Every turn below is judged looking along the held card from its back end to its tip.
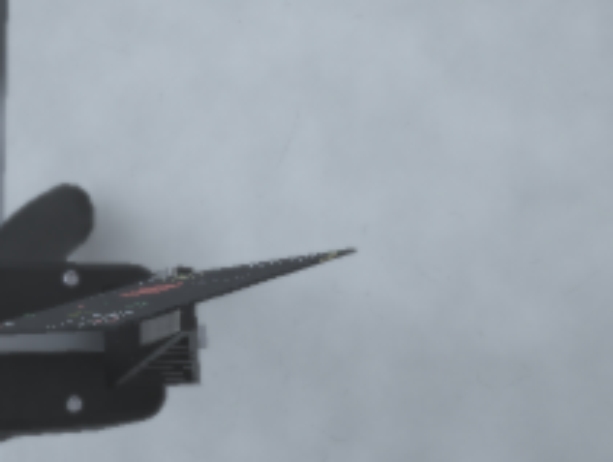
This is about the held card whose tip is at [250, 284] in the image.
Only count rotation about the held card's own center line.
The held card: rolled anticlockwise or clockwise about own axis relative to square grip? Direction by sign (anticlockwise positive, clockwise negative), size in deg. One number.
-16
